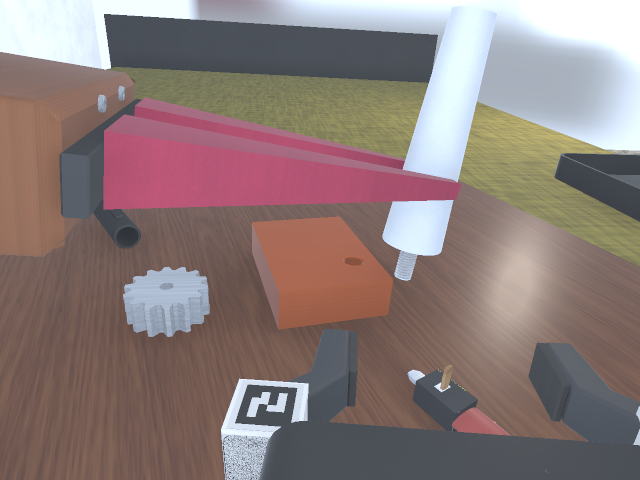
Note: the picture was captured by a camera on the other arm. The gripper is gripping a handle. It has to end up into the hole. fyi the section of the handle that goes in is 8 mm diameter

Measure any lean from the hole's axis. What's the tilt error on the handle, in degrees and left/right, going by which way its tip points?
6° left

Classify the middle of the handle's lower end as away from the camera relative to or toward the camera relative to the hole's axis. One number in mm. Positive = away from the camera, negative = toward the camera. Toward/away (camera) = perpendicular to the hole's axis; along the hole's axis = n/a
-16.5

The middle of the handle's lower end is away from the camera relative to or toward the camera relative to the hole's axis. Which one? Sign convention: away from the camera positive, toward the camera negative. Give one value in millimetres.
-16.5

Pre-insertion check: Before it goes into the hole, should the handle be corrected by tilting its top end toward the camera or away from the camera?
Its top end should be tilted 6° toward the camera.
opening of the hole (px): [353, 260]
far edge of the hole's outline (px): [354, 256]
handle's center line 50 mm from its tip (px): [431, 169]
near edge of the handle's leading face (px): [402, 280]
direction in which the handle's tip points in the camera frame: [-0.18, 0.92, 0.35]
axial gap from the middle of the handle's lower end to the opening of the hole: 3.7 mm
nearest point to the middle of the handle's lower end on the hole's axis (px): [354, 253]
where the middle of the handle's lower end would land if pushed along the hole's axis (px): [401, 283]
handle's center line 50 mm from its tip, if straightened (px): [419, 169]
